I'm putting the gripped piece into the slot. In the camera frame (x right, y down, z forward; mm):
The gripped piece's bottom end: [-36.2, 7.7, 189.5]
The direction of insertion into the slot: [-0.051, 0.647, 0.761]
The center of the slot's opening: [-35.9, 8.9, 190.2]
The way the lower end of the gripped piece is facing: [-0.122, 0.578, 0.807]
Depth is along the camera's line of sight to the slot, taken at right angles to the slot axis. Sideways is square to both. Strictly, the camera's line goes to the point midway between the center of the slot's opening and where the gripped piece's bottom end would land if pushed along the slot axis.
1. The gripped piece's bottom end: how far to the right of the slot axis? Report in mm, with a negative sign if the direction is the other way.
0
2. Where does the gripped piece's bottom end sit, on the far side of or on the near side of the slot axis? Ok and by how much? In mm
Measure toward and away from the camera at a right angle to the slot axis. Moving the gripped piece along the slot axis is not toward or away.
0 mm
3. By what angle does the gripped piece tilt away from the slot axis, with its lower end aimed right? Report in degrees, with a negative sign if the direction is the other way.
-3
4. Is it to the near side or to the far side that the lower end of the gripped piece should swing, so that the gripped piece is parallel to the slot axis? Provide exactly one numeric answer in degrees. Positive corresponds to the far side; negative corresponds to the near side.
-6
